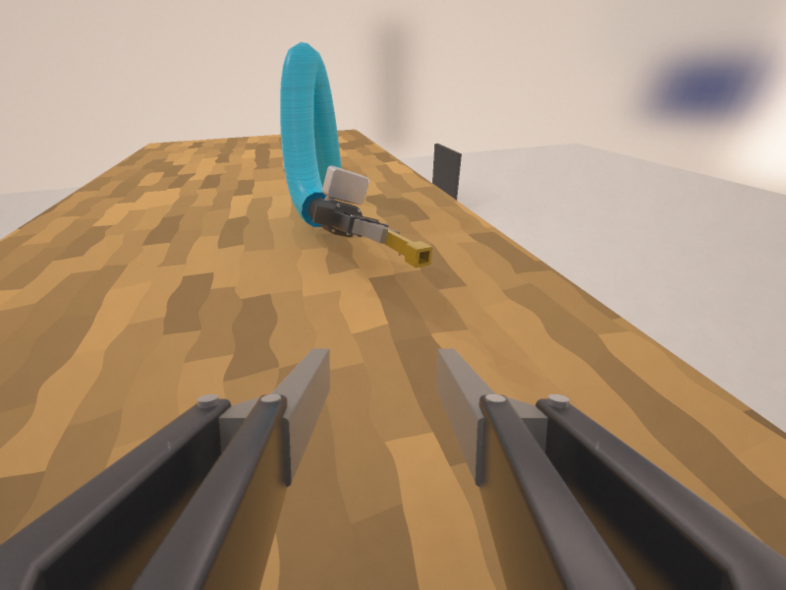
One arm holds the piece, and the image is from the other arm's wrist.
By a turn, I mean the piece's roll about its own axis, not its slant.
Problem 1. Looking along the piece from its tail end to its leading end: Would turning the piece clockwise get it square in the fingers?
No
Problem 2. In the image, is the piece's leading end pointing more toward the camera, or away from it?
Toward
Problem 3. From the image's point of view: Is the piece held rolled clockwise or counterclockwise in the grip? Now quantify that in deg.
Counterclockwise, 17 degrees
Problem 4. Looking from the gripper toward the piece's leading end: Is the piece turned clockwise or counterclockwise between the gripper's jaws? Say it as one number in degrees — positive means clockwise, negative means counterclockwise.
17
